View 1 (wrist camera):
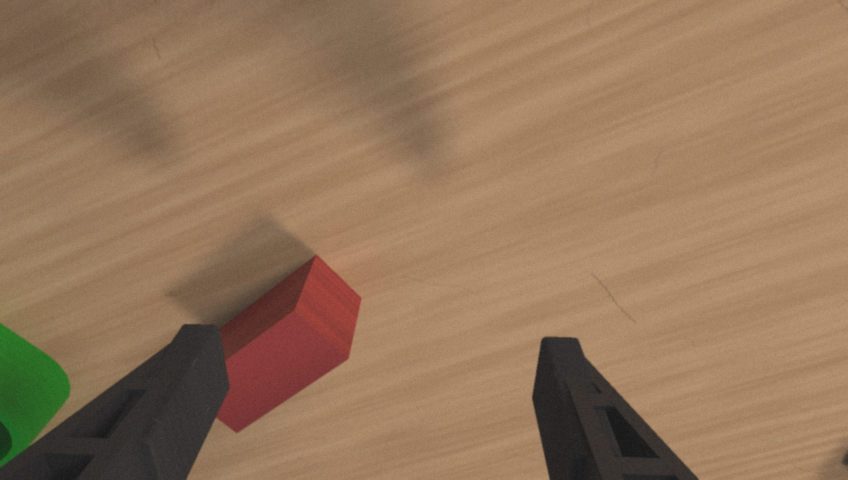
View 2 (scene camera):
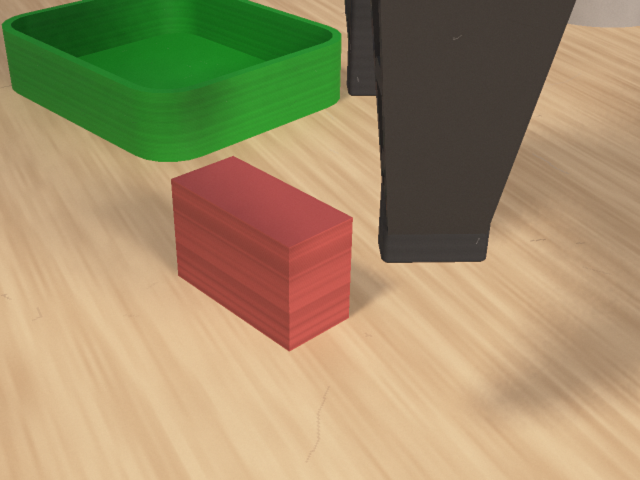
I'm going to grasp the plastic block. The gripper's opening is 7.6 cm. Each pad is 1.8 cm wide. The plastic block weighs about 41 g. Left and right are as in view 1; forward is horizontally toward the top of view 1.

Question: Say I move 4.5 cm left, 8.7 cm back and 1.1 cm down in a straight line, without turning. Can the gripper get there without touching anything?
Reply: Yes.
